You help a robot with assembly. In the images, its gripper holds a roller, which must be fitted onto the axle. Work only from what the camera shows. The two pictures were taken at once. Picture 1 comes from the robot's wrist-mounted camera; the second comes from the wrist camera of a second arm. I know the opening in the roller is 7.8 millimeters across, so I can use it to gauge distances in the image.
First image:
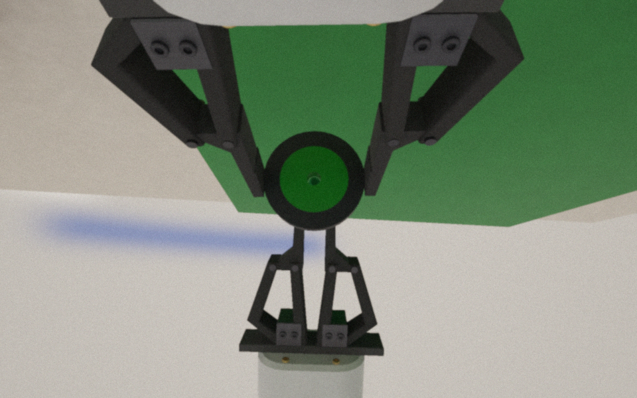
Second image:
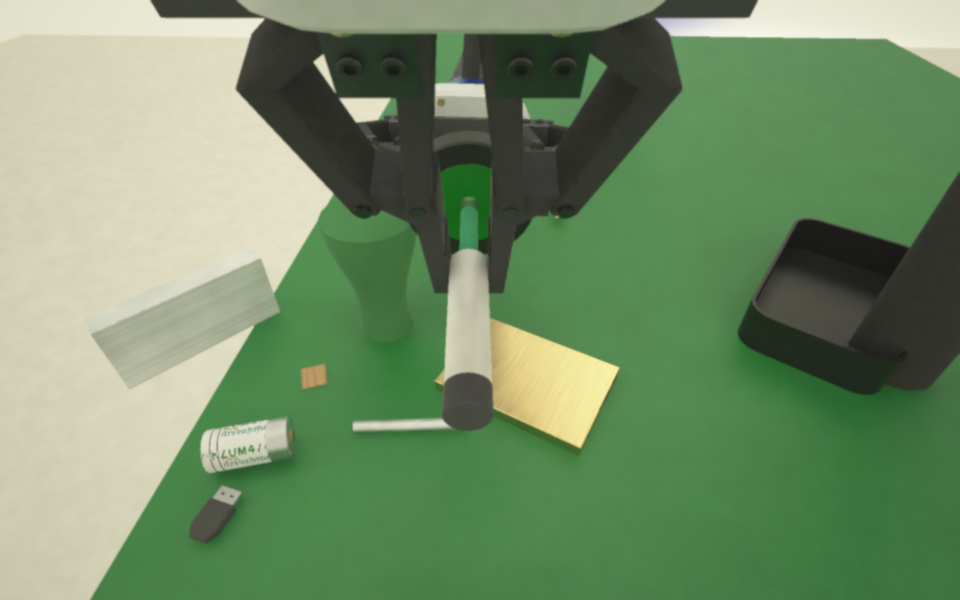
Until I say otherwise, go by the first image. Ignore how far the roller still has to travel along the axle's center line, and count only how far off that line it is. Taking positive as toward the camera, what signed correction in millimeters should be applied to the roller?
-1.3 mm

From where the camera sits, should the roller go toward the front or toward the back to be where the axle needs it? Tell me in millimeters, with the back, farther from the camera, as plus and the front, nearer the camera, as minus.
+1.3 mm
